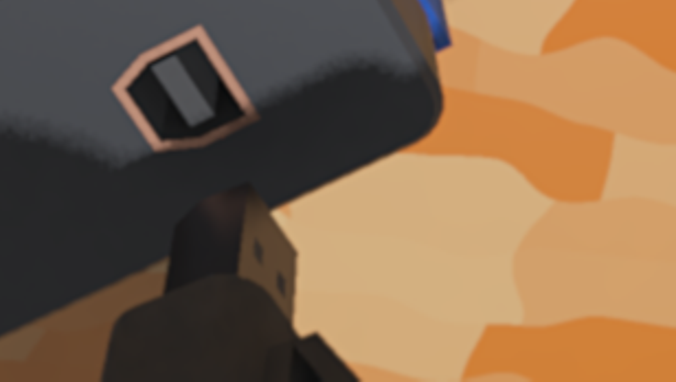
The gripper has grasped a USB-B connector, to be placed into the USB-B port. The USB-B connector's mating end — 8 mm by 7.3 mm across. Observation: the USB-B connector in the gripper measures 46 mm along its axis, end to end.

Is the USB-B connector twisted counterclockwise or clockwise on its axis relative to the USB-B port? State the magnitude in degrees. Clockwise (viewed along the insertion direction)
Clockwise, 1°
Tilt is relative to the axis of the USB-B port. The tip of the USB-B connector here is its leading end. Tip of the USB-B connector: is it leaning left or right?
Right.
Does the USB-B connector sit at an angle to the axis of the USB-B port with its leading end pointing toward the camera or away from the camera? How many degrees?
Toward, 6°
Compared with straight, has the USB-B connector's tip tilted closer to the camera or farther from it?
Closer to the camera.
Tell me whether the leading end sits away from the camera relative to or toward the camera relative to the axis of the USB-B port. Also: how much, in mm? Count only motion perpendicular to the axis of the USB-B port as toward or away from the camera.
Away, 7.1 mm
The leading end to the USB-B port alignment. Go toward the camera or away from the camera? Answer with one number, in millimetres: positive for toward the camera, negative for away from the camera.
7.1
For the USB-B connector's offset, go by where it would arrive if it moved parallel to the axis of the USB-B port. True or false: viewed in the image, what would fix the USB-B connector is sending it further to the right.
False
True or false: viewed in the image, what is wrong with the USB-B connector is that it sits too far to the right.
True
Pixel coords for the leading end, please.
(233, 231)
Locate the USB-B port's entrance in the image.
(182, 96)
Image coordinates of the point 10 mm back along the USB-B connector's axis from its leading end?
(221, 328)
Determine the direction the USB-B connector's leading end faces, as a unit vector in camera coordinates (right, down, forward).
[0.00, -0.44, 0.90]
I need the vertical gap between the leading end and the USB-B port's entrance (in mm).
7.5 mm
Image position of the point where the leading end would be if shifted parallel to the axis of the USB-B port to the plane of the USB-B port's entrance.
(237, 175)
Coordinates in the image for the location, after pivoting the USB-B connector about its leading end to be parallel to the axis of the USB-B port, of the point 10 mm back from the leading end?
(226, 318)
